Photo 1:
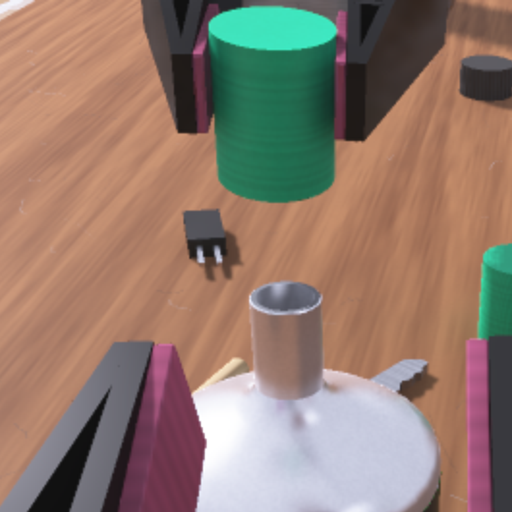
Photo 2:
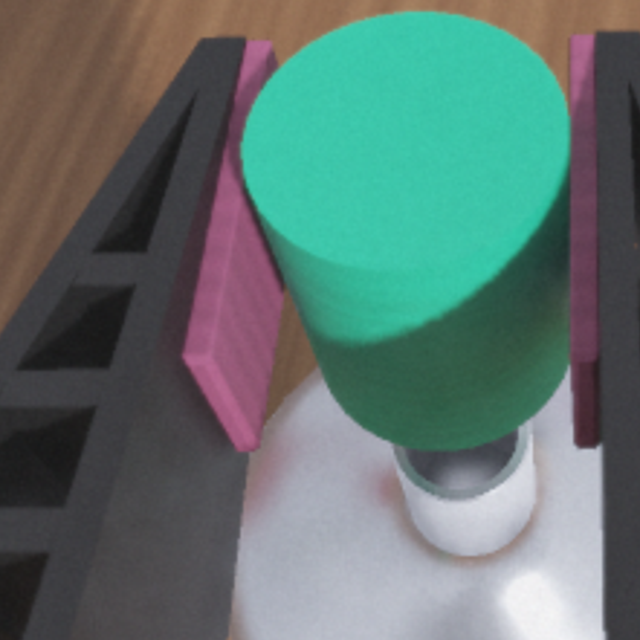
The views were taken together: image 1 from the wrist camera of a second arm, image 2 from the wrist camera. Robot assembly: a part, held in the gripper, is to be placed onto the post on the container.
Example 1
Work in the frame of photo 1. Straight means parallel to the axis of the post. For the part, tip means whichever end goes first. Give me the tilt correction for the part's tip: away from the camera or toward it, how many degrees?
Toward the camera, 5°
